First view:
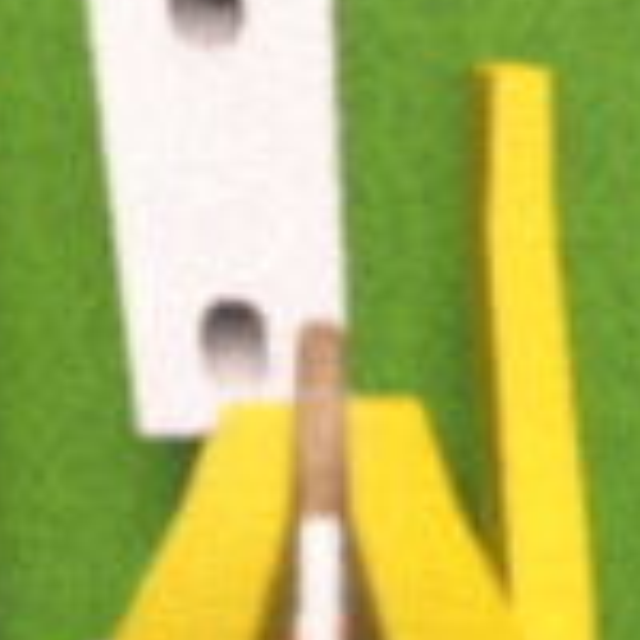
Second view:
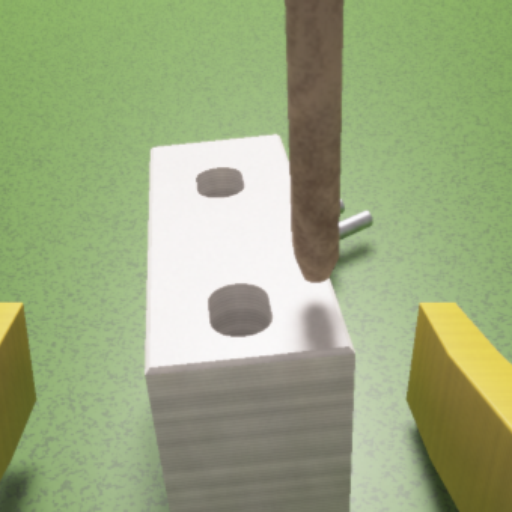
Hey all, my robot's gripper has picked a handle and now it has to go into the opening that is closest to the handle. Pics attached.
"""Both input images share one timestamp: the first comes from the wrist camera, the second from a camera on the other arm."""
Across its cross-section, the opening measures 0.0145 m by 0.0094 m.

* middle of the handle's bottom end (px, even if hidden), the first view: [320, 347]
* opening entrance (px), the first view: [234, 348]
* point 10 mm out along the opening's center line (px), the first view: [230, 377]
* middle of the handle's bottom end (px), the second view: [314, 270]
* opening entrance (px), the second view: [239, 308]
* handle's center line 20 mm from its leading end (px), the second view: [314, 138]
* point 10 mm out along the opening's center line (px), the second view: [234, 249]
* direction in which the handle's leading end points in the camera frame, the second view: [0.08, 0.79, 0.61]
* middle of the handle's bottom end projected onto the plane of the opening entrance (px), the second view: [315, 296]
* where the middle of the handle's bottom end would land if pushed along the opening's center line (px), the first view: [320, 334]
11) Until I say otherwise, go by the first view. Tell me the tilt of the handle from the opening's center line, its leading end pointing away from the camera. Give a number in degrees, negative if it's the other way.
0.0
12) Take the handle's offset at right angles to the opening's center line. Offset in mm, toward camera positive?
3 mm
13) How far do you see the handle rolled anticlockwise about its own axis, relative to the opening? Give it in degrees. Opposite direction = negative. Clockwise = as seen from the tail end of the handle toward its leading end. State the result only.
-2.9
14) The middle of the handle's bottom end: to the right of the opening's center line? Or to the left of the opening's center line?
right
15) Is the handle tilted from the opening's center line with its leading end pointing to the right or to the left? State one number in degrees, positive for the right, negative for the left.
0.0
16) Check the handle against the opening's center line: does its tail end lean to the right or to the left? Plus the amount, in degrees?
0.0°
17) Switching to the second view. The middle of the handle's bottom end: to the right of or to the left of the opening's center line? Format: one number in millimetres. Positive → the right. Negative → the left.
11
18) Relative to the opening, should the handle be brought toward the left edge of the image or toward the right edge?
It should be brought toward the left edge.
